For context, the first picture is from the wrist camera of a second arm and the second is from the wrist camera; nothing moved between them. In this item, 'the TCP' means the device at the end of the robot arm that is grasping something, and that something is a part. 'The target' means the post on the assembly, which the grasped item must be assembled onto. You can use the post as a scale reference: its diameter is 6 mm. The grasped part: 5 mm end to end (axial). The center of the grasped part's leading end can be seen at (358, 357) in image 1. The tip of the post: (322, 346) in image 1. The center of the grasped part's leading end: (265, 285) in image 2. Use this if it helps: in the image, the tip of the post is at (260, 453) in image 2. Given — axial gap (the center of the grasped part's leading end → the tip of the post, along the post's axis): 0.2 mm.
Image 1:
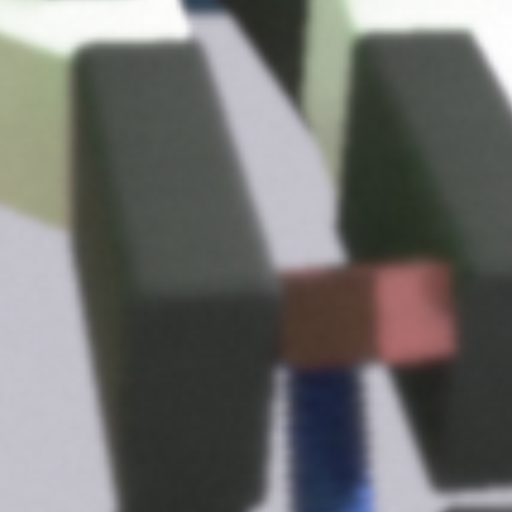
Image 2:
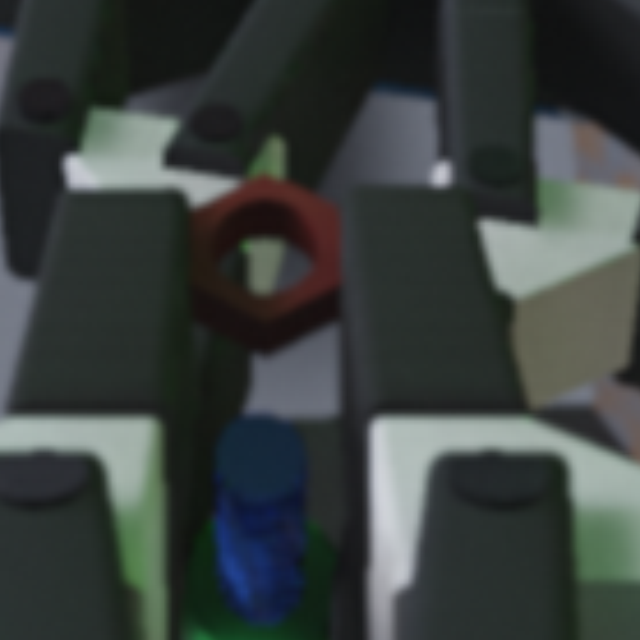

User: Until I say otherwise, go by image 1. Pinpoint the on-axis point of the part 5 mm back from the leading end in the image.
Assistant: (354, 269)

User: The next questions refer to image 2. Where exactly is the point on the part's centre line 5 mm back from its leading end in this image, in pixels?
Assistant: (265, 245)

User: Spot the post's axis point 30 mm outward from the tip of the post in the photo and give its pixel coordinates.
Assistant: (256, 187)

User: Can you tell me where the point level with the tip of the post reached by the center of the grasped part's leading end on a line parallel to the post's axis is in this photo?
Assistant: (265, 287)

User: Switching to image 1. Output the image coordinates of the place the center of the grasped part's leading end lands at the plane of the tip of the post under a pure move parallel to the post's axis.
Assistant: (358, 361)

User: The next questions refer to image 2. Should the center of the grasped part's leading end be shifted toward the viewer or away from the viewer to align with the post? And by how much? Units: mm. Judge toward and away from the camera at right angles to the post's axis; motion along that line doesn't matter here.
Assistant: Toward, 11.6 mm

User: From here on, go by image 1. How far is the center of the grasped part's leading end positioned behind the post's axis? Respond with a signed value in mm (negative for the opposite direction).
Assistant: -11.4

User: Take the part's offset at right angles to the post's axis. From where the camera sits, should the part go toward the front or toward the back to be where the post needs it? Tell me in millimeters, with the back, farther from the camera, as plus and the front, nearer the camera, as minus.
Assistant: +11.4 mm
